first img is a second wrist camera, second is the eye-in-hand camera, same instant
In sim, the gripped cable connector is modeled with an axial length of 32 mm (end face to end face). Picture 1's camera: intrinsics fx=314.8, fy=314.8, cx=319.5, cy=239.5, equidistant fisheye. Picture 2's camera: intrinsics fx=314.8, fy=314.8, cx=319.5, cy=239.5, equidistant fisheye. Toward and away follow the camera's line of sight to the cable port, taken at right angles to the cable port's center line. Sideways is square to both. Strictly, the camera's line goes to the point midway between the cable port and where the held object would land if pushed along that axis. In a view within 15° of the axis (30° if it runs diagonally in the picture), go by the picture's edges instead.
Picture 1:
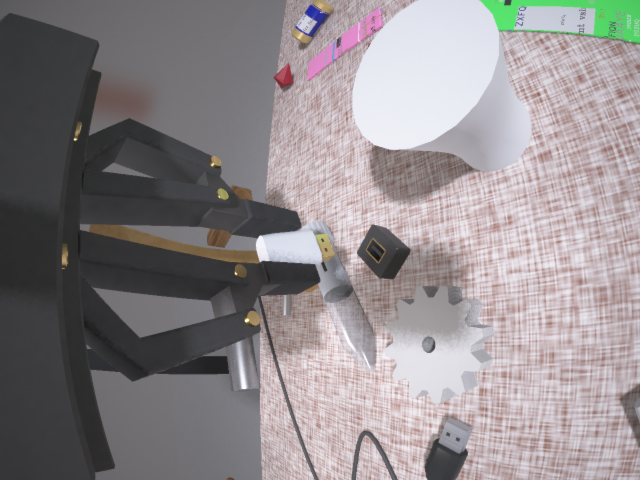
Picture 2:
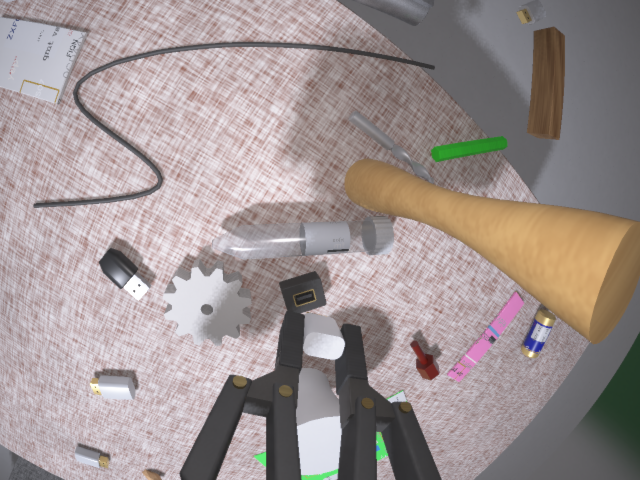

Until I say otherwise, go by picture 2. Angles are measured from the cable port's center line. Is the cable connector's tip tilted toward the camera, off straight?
No.
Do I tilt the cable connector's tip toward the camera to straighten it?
Yes.
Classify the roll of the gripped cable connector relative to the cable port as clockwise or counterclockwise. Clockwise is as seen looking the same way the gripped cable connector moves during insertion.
clockwise
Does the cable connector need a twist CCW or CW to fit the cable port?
It needs a 30° twist CCW.
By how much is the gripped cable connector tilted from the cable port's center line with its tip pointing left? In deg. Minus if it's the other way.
-3
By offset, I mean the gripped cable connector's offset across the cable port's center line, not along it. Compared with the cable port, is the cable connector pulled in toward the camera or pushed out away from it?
Pulled in
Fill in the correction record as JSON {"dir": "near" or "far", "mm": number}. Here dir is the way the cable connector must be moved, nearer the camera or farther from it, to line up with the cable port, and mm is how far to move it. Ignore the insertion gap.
{"dir": "far", "mm": 2.7}
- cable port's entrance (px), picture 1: (375, 250)
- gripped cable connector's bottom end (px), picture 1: (328, 247)
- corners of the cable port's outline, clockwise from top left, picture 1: (372, 238), (385, 251), (378, 262), (366, 249)
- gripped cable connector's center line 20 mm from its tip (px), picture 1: (289, 252)
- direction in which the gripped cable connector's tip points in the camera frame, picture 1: [0.85, -0.10, 0.52]
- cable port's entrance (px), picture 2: (304, 297)
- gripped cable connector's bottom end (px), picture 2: (315, 319)
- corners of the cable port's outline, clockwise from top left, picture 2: (293, 295), (312, 289), (315, 299), (296, 305)
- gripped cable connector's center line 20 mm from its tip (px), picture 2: (320, 335)
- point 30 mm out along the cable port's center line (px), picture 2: (317, 325)
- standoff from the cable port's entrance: 29.0 mm
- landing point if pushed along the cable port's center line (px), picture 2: (303, 293)
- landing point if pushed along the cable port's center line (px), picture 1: (372, 254)
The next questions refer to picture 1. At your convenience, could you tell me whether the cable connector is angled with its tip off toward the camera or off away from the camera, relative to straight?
Toward
